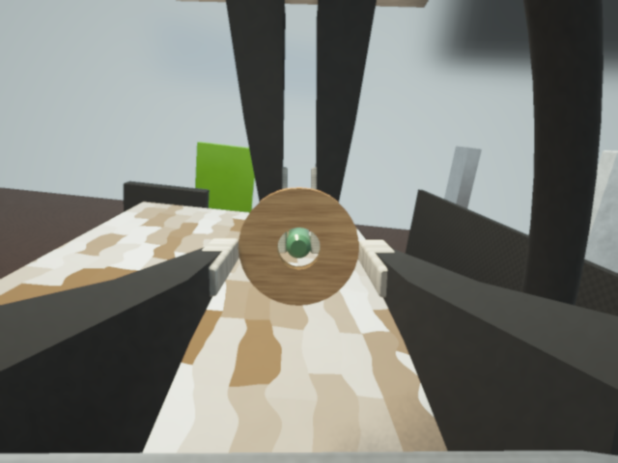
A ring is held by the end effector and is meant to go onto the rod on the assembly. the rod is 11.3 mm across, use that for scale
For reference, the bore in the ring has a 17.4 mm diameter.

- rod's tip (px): x=298, y=247
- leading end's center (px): x=299, y=245
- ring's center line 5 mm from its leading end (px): x=299, y=248
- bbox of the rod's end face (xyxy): [290, 239, 306, 255]
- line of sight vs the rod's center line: 14°
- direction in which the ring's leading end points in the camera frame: [-0.02, -0.20, 0.98]
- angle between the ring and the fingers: 0°

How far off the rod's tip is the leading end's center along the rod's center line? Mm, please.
Hard to tell when looking along the axis: probably 5 to 22 mm. A look from the side would help.
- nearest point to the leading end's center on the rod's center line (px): x=298, y=254
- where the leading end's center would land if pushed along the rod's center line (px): x=299, y=239

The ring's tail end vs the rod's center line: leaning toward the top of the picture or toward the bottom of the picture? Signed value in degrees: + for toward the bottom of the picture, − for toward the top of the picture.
0

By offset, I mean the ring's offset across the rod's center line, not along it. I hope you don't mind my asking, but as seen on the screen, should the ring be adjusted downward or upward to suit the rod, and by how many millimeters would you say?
Downward, 4 mm

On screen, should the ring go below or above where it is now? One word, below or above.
below
